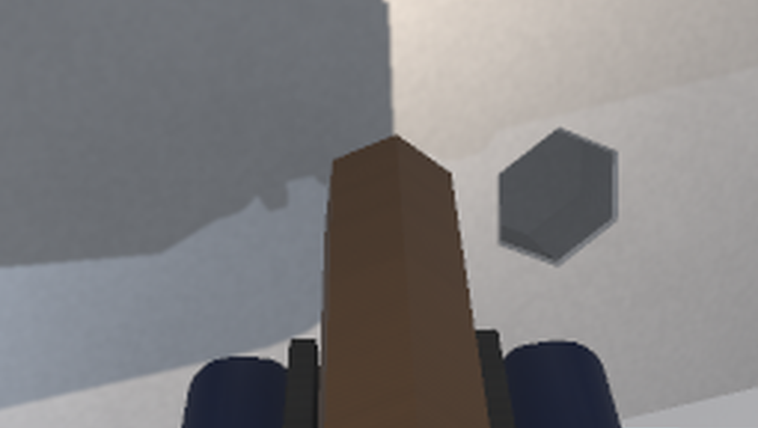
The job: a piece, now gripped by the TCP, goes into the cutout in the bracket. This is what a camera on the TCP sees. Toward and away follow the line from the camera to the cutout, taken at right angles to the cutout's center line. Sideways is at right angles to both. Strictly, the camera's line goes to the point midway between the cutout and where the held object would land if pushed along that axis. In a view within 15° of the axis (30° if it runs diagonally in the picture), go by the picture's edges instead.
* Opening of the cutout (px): [558, 198]
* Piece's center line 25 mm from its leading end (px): [397, 384]
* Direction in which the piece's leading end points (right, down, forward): [-0.01, -0.42, 0.91]
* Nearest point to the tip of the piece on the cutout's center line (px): [598, 230]
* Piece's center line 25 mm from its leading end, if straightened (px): [558, 373]
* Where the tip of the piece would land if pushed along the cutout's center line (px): [355, 165]
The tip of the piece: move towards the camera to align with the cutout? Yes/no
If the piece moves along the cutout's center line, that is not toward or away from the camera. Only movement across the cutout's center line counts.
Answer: No
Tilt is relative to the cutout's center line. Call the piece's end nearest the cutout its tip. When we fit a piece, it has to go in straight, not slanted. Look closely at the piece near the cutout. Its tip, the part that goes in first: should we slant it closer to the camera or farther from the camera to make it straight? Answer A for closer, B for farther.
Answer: A
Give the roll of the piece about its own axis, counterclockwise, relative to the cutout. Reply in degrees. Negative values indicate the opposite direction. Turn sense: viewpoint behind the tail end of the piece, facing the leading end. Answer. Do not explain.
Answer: -9.8
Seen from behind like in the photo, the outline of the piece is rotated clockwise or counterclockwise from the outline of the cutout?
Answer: clockwise
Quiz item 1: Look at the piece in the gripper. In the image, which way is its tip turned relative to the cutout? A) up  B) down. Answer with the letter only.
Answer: A
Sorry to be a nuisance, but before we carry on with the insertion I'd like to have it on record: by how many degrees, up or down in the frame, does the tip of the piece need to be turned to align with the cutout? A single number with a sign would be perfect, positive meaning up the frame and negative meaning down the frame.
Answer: -13.4°
